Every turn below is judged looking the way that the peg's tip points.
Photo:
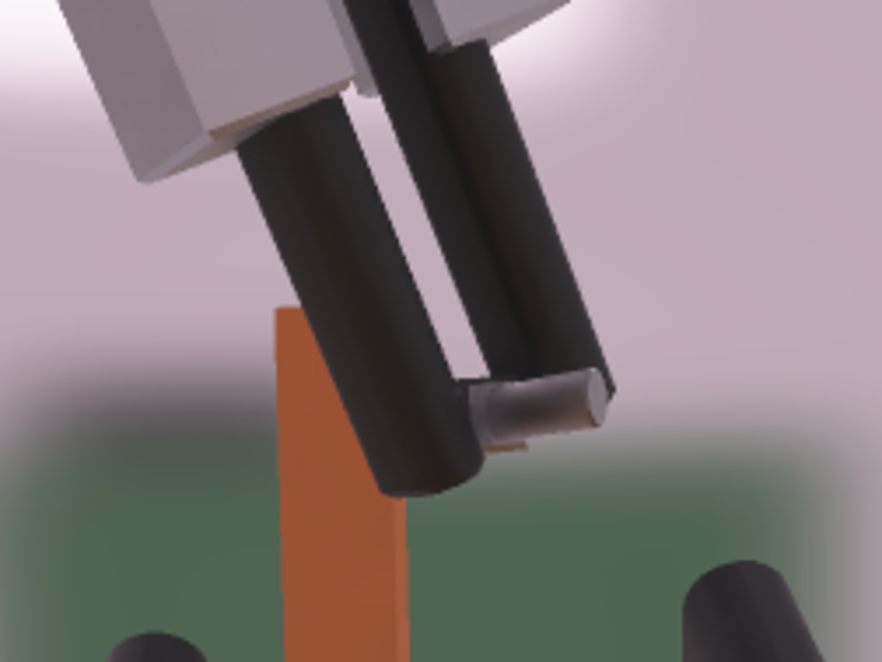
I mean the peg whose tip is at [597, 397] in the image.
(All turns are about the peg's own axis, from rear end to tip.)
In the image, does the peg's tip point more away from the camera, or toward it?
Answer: Toward

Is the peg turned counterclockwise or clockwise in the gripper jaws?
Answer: Counterclockwise
